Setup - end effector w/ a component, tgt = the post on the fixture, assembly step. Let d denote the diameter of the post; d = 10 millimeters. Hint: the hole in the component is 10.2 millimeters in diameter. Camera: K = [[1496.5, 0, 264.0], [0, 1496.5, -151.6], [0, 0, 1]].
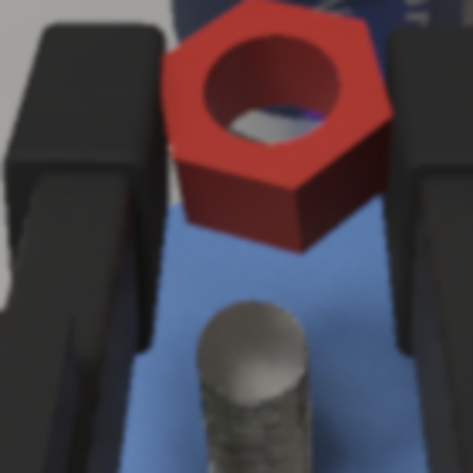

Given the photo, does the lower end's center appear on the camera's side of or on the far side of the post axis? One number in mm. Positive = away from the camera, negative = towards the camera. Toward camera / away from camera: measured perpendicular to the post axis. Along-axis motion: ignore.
2.3
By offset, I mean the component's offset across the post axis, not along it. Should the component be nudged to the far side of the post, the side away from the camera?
No
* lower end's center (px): (280, 157)
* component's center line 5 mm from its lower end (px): (275, 116)
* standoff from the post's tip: 23.5 mm
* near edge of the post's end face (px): (254, 398)
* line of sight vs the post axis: 30°
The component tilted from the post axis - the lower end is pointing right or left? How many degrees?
right, 3°
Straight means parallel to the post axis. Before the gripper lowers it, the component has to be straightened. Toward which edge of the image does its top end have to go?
Right
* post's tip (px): (251, 347)
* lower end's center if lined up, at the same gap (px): (238, 185)
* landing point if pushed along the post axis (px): (287, 320)
